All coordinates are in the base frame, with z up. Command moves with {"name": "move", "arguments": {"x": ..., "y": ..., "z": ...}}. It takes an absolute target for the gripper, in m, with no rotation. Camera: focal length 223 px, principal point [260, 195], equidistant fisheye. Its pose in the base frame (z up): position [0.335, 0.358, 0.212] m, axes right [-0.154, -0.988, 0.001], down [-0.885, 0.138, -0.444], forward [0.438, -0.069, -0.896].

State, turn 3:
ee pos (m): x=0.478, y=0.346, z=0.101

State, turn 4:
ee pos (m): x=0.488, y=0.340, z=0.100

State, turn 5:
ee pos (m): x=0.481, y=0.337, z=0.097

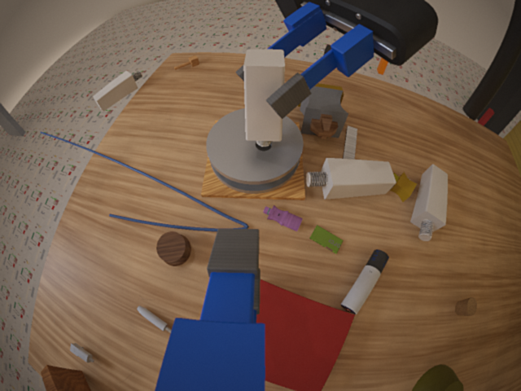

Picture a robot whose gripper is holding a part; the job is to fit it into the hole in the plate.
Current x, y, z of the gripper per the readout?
x=0.481, y=0.337, z=0.097

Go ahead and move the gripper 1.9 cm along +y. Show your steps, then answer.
Now at x=0.481, y=0.337, z=0.097
Move by x=0.000, y=0.019, z=0.000
x: 0.481 + 0.000 = 0.481
y: 0.337 + 0.019 = 0.356
z: 0.097 + 0.000 = 0.097
So: {"name": "move", "arguments": {"x": 0.481, "y": 0.356, "z": 0.097}}
